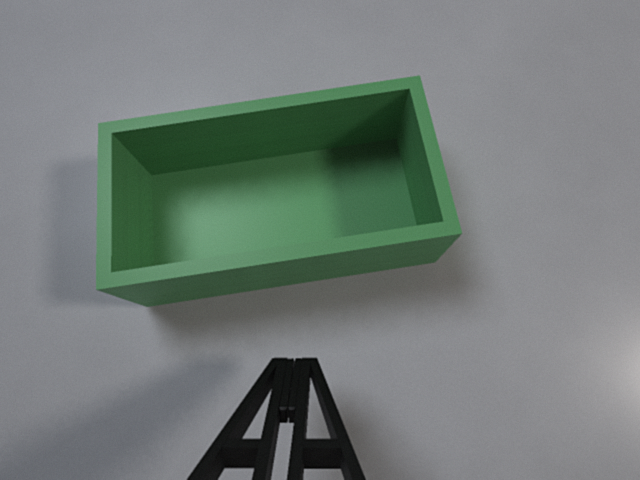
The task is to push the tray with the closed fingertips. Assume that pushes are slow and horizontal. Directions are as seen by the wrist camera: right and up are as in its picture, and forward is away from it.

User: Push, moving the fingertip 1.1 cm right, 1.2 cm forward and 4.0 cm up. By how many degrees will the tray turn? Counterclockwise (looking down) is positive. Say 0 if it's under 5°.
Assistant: 17
